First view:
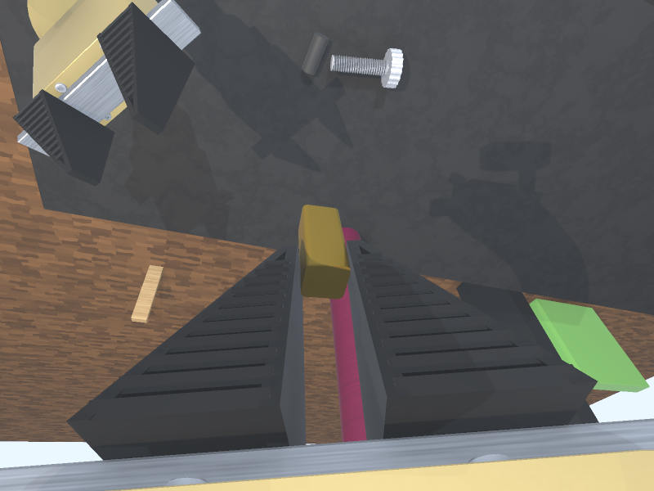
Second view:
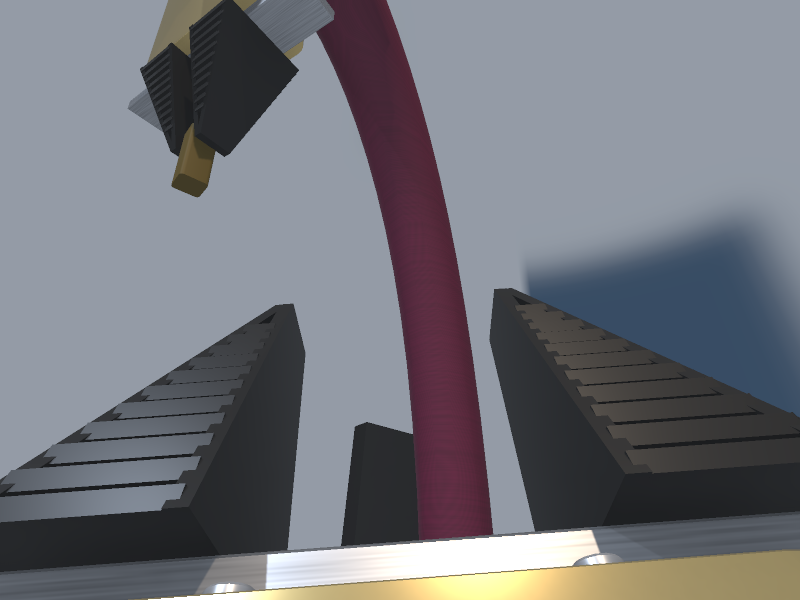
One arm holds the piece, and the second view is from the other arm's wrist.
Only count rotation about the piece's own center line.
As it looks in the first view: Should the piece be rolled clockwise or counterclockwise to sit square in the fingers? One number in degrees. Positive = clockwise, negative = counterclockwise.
-14
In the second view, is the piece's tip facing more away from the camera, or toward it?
toward
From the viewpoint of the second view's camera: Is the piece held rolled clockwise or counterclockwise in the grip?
counterclockwise
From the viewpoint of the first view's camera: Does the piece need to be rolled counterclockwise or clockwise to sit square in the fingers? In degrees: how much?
14° counterclockwise
